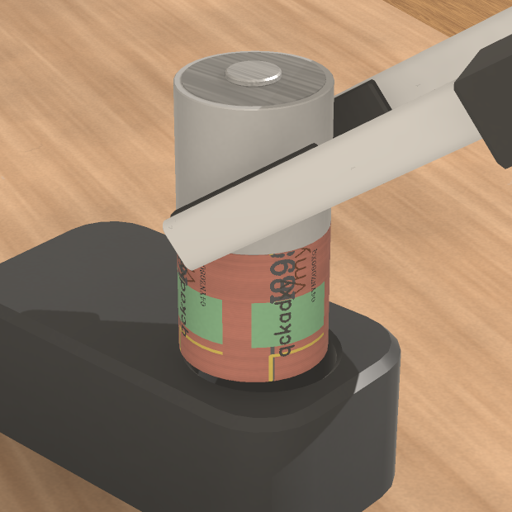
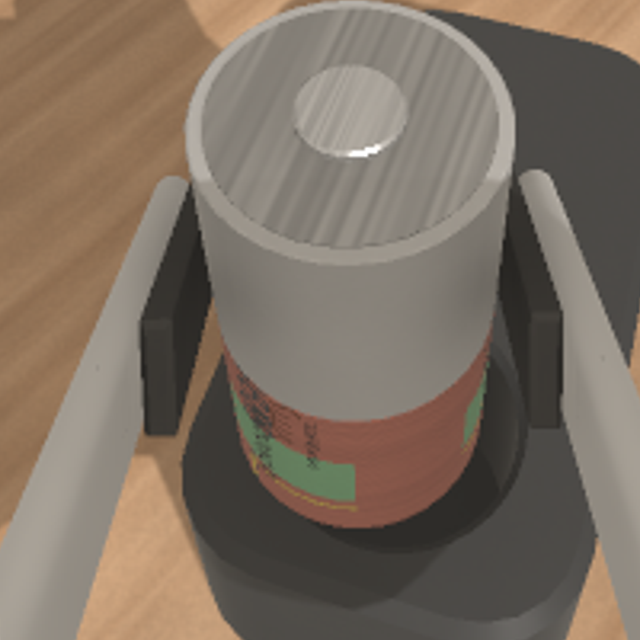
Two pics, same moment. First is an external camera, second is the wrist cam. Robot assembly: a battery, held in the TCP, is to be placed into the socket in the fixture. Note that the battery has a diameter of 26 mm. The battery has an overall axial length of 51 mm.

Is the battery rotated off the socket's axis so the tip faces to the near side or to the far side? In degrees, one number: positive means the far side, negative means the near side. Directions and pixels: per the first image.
-0.1
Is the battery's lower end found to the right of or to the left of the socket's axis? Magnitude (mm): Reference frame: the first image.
1 mm left
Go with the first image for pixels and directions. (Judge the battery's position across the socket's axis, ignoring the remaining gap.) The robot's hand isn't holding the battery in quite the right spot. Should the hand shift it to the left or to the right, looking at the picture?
It should shift it to the right.
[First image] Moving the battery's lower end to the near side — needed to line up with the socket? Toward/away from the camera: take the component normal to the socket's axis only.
No
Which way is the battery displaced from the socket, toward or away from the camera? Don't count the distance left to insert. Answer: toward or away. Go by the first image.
toward
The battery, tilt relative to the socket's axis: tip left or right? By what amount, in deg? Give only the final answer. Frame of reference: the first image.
0.2° right
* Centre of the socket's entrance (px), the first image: (261, 349)
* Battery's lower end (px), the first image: (253, 344)
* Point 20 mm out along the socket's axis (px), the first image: (262, 249)
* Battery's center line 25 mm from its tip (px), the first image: (253, 216)
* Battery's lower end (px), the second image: (359, 405)
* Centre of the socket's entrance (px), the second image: (396, 417)
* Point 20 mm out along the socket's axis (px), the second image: (398, 327)
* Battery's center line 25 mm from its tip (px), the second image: (355, 283)
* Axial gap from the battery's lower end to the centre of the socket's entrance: 3 mm
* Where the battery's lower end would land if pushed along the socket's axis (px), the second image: (359, 417)
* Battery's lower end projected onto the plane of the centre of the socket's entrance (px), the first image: (253, 359)
